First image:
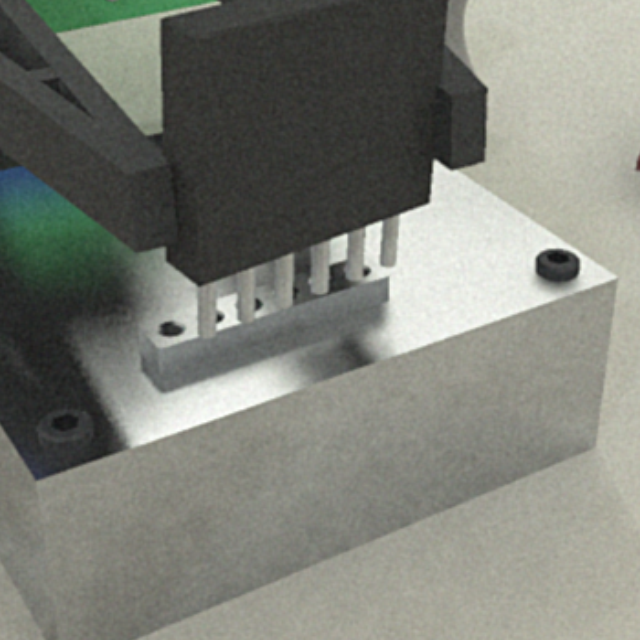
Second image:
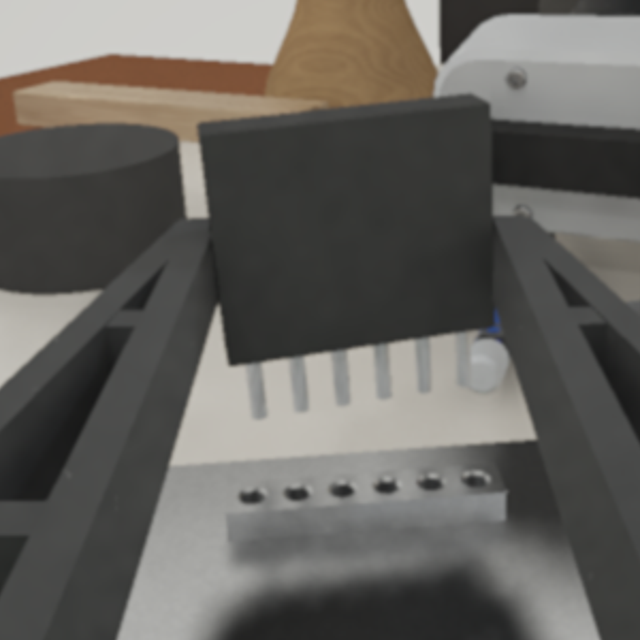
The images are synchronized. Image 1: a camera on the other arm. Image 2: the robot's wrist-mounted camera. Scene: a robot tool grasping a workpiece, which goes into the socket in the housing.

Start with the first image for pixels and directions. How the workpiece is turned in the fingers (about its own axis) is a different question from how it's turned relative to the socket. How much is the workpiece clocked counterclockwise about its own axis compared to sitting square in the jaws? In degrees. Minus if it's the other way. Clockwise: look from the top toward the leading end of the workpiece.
+12
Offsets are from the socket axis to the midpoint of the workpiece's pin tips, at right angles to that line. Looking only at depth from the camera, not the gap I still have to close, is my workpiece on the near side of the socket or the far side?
It's on the near side.
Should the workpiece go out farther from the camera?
Yes
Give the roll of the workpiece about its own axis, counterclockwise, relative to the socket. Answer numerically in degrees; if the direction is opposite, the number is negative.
+7
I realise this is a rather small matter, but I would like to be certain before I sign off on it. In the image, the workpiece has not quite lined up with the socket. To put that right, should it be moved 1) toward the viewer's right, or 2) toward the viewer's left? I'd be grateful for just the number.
2
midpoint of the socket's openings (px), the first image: (267, 298)
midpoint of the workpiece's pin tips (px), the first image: (301, 296)
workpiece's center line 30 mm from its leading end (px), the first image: (310, 44)
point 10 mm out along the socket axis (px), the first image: (266, 225)
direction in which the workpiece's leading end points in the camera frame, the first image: [-0.04, 0.85, 0.52]
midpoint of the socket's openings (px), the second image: (364, 487)
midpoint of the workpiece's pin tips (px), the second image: (363, 399)
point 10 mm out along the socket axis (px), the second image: (361, 410)
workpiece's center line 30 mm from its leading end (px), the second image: (346, 157)
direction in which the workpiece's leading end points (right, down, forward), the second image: [0.07, 0.94, 0.34]
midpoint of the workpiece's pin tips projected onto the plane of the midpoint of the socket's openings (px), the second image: (365, 441)
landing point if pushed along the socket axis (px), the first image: (301, 340)
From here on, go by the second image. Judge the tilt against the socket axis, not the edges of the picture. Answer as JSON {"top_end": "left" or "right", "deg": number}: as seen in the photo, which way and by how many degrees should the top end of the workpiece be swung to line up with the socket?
{"top_end": "right", "deg": 2}
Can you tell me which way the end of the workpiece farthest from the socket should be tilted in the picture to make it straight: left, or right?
Right
